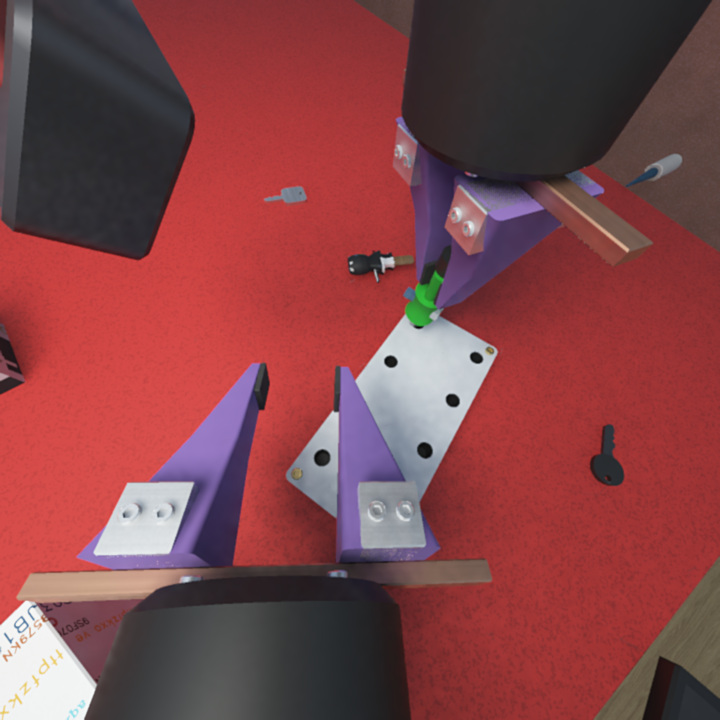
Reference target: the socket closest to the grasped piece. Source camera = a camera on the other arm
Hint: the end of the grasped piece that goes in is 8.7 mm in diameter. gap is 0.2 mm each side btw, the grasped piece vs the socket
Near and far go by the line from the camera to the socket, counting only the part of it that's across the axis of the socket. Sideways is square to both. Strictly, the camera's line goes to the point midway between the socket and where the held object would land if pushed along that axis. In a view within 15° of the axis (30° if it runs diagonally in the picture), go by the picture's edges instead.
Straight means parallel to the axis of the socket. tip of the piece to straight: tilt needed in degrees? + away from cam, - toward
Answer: -3.3°

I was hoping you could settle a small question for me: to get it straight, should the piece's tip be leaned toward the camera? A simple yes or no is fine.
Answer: Yes

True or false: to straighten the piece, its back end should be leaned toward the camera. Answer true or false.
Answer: false

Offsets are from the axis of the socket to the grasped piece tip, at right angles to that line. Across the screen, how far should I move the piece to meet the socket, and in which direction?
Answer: 3.2 mm to the right

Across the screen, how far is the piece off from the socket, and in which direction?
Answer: 3.2 mm to the left

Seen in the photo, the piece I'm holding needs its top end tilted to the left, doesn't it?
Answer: Yes
